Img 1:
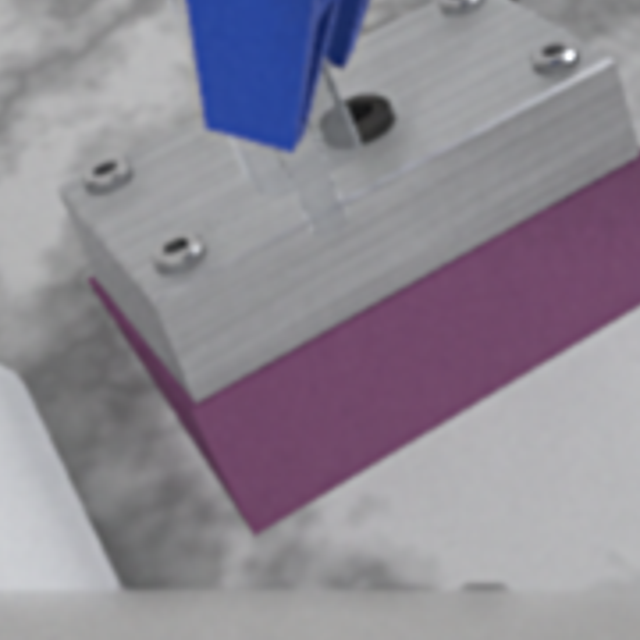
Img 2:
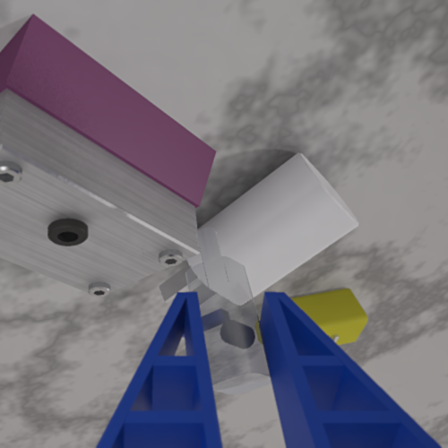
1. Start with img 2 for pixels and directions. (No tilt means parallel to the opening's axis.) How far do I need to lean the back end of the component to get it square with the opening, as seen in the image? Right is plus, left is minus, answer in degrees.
-5.8°
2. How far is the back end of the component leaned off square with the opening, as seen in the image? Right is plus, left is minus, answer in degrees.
5.8°
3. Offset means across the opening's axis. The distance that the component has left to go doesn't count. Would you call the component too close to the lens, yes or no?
Yes
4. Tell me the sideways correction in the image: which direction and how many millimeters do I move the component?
Left, 31 mm
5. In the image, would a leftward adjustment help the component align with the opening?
Yes
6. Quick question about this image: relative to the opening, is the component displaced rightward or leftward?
It's displaced rightward.
